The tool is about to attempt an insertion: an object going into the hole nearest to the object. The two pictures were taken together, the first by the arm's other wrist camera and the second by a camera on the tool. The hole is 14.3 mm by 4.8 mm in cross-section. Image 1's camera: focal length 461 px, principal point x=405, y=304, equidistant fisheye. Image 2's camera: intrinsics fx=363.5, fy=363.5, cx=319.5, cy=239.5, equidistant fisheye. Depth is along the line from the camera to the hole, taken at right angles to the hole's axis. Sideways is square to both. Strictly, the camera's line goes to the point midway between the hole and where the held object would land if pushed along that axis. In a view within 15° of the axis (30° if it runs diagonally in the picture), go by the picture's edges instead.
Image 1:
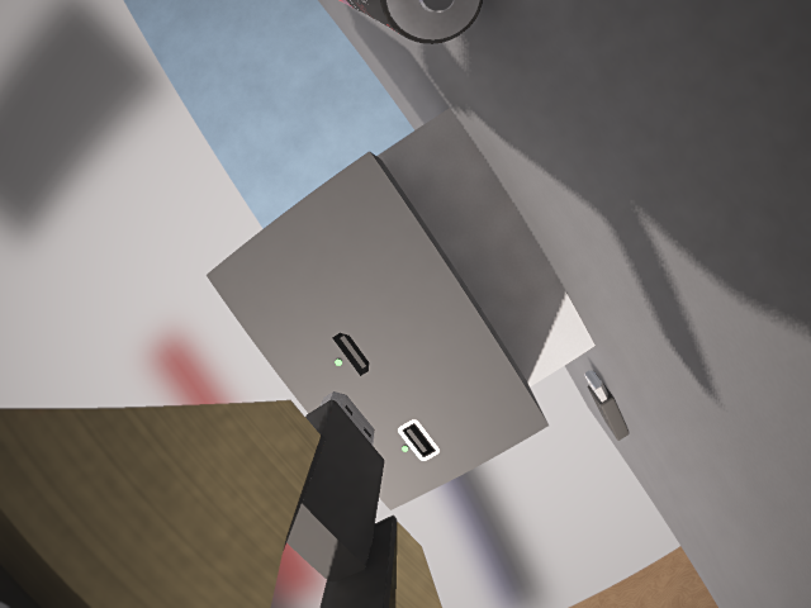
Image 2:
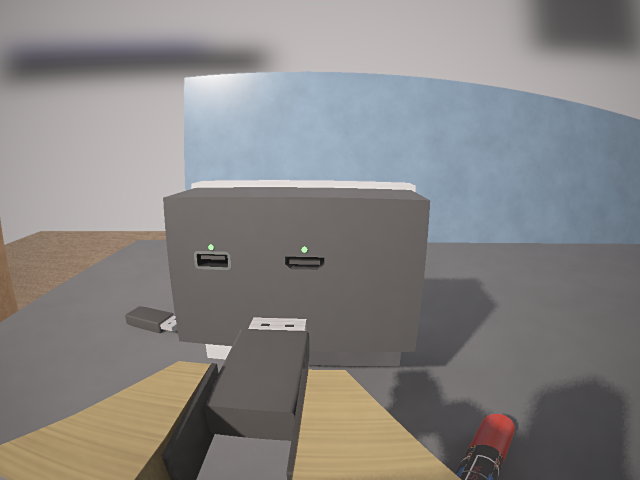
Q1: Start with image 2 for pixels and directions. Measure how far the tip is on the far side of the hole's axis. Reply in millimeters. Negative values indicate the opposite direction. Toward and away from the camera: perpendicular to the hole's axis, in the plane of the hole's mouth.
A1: 6
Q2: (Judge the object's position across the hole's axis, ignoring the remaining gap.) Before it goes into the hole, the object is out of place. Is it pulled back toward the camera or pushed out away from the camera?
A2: Pushed out
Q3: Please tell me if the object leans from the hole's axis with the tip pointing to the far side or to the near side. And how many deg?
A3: 0 degrees
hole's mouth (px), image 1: x=352, y=353
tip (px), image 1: x=352, y=417
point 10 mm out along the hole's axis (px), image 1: x=347, y=365
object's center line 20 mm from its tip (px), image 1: x=335, y=470
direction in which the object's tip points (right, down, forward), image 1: [0.04, -0.24, 0.97]
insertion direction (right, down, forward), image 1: [0.04, -0.24, 0.97]
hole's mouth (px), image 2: x=304, y=263
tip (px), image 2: x=280, y=325
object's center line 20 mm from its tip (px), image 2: x=267, y=367
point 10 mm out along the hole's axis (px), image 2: x=302, y=272
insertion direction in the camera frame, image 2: [0.04, -0.24, 0.97]
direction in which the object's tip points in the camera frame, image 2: [0.04, -0.24, 0.97]
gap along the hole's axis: 39 mm
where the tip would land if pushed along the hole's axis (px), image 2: x=295, y=275
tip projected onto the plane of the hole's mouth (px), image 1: x=372, y=353
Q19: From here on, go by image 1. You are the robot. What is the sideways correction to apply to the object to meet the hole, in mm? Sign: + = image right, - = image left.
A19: -5 mm
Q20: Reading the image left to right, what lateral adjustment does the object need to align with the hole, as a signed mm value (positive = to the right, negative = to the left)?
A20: -5 mm
